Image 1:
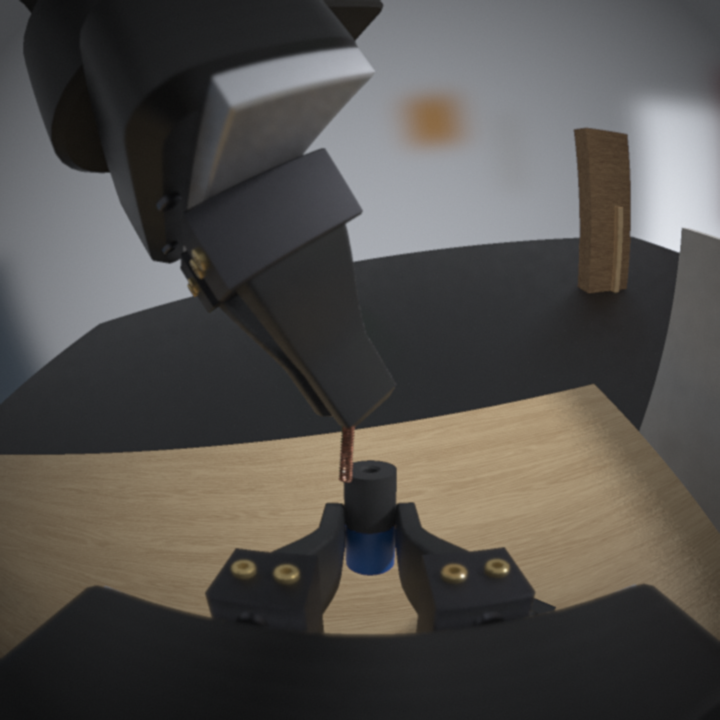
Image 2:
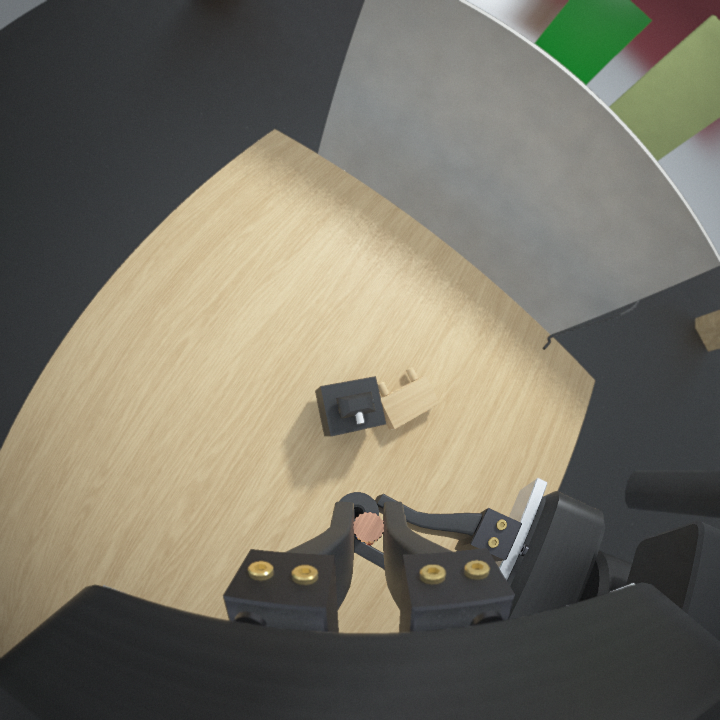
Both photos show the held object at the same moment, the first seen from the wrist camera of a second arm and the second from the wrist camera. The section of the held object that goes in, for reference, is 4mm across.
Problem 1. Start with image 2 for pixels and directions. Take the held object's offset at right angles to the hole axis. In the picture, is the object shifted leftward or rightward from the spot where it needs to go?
It's shifted rightward.
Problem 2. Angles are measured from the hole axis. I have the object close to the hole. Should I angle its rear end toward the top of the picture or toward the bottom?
Bottom
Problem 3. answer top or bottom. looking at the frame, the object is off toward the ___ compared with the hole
bottom
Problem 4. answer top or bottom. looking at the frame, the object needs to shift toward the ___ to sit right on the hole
top
